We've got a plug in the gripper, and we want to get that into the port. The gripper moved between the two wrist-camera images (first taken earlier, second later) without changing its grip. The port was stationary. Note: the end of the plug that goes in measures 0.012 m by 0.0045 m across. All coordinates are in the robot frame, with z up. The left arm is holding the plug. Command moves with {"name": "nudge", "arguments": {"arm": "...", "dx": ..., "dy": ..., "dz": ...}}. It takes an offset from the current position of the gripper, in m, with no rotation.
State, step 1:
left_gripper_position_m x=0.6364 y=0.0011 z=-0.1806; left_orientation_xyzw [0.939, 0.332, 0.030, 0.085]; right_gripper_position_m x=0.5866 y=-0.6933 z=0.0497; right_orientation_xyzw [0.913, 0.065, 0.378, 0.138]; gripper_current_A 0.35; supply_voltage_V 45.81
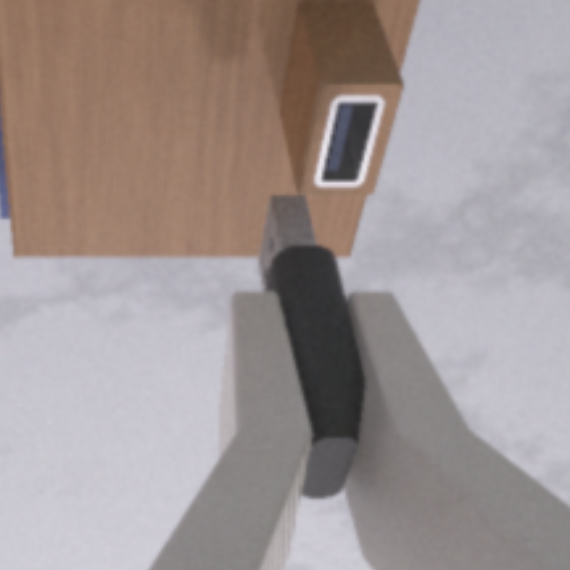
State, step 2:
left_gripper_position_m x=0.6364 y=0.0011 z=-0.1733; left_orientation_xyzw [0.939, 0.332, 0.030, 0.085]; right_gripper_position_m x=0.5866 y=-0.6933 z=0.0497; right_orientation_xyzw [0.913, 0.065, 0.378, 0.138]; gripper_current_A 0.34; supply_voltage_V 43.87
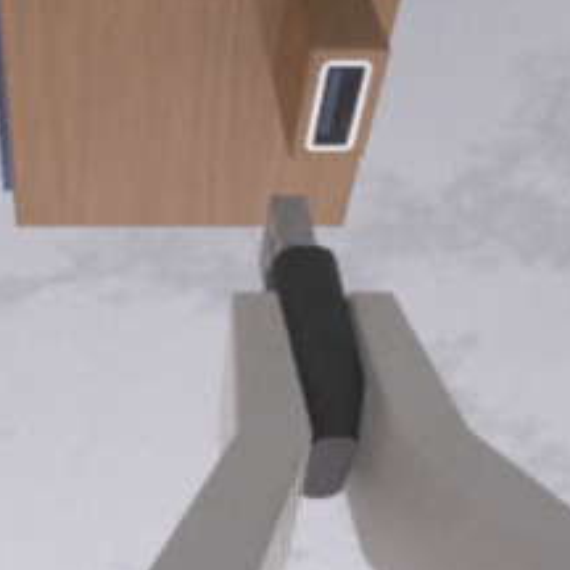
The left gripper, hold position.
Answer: {"name": "nudge", "arguments": {"arm": "left", "dx": 0.0000, "dy": 0.0000, "dz": 0.0000}}
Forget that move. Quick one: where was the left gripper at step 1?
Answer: x=0.6364 y=0.0011 z=-0.1806
